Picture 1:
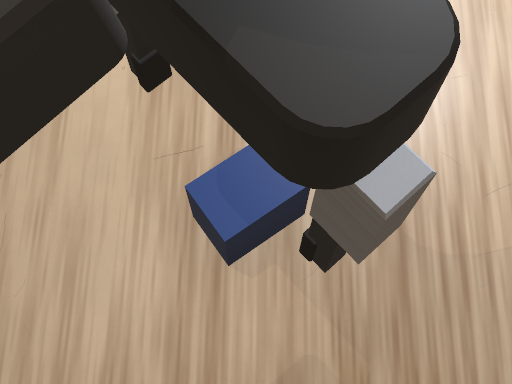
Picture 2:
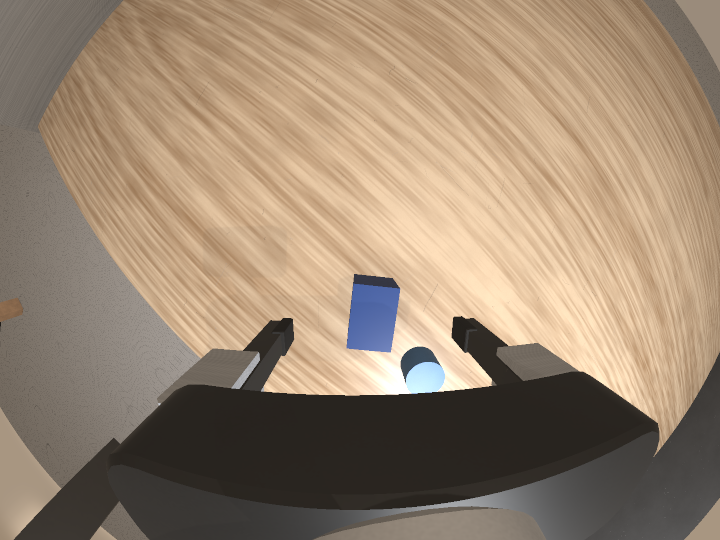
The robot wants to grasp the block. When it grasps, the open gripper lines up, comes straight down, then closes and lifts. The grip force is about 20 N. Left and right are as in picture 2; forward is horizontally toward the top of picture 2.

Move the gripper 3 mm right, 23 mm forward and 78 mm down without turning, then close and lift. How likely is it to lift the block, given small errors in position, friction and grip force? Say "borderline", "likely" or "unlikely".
unlikely

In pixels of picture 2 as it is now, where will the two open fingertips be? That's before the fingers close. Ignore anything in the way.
(314, 272) and (428, 272)

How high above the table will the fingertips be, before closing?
24 mm

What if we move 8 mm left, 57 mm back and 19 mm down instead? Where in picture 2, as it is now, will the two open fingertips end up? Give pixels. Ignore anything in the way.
(293, 391) and (425, 390)

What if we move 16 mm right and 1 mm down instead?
(320, 329) and (475, 325)

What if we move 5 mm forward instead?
(293, 321) and (452, 320)

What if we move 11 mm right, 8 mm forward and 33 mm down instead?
(318, 303) and (453, 301)
